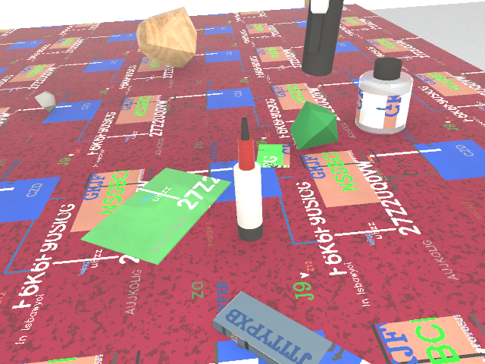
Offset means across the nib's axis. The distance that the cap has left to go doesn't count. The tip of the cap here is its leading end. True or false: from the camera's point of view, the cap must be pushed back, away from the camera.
True
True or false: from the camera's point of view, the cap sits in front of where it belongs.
True
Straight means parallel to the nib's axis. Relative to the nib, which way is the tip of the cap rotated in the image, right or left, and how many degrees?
Left, 5 degrees
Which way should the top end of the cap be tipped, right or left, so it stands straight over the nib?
It should be tipped left.
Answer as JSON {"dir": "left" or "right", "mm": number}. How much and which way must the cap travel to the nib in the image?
{"dir": "left", "mm": 32.8}
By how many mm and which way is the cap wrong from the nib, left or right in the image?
32.8 mm right
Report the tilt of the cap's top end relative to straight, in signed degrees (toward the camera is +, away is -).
+5°
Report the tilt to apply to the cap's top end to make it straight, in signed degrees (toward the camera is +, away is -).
-5°
